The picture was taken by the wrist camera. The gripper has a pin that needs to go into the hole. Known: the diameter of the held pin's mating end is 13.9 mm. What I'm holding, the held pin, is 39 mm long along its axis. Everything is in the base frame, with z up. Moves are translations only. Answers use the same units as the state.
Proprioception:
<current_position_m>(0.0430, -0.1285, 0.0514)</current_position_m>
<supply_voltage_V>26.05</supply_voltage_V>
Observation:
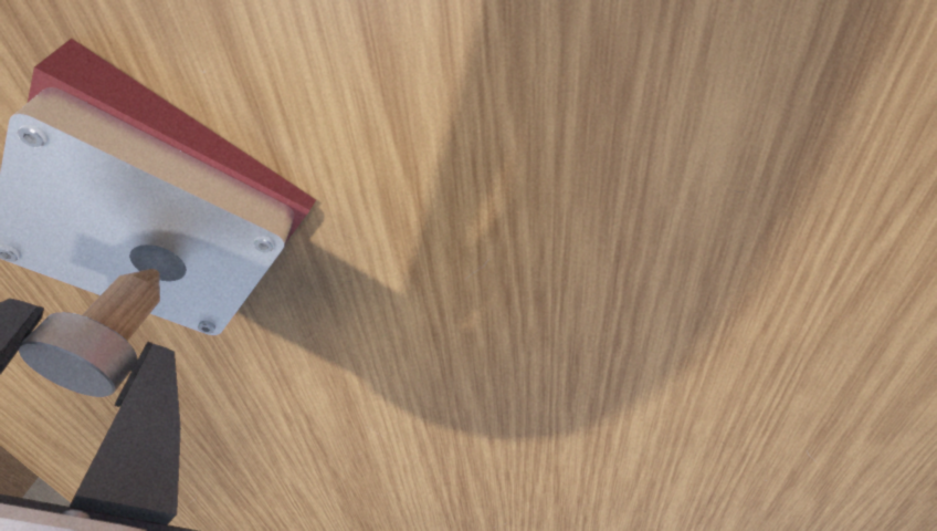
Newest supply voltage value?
26.05 V
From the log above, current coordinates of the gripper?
(0.0430, -0.1285, 0.0514)
